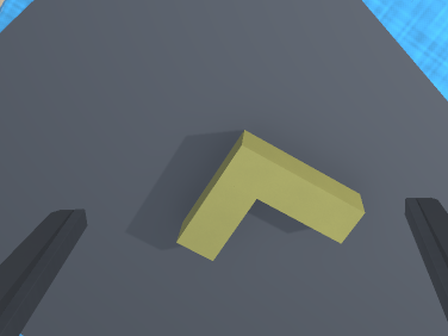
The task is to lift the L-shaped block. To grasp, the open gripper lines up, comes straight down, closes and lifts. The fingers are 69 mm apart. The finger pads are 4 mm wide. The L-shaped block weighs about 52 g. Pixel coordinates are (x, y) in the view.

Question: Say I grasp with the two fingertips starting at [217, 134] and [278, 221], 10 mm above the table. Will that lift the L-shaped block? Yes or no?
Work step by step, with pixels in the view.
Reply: Way in: clear.
The fingers overlap it by 6 mm from their tips.
Width at the pads: 33 mm
Once gripped, the pads press on it about 25° from head-on.
Weight: about 52 g
Center of mass: [264, 195], 16 mm horizontally from the middle of where it's gripped
The pads can hold that.
Answer: Yes
